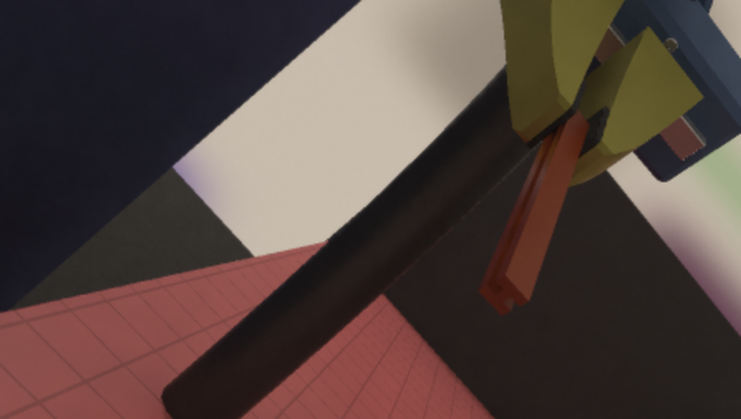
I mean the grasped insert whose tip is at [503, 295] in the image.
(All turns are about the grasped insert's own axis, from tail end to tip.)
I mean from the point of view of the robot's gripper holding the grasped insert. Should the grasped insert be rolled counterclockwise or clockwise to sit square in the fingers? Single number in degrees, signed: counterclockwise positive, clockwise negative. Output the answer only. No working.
-4
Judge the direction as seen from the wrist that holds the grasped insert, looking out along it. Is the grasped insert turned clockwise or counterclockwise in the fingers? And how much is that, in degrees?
Counterclockwise, 4°
